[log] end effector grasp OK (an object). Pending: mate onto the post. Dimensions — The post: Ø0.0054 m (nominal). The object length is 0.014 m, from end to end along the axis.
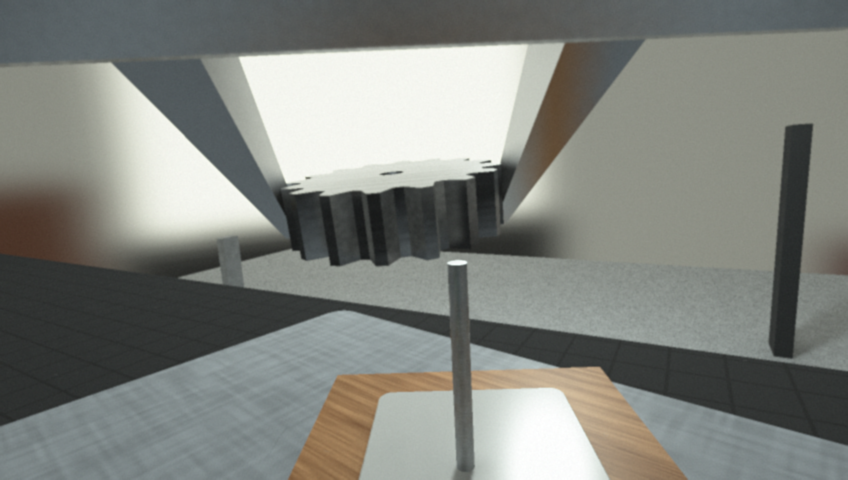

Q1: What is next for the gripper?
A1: Swing the object's top 2° right and 6° away from the camera, pivoting on its leading end. Shift the object 1.49 cm right and 0.96 cm away from the camera. Then guide it straight on.

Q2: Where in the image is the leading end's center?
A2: [398, 230]

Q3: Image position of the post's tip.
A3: [457, 262]

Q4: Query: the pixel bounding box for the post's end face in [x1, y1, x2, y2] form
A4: [447, 260, 467, 265]

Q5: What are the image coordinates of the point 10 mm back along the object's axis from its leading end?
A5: [393, 191]

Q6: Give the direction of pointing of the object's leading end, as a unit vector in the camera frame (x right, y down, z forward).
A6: [0.10, 0.96, 0.27]

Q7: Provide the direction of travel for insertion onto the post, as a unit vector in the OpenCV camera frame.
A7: [0.05, 0.98, 0.17]

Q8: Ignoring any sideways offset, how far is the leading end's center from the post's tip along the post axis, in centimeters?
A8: 1.10 cm
